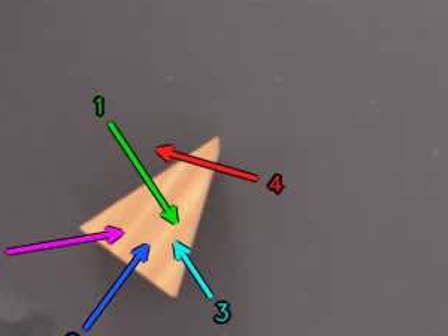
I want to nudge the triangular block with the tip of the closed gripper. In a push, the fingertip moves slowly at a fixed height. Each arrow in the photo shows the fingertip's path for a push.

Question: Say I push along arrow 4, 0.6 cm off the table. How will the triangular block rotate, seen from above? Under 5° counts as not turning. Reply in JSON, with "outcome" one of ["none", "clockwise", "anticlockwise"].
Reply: {"outcome": "anticlockwise"}
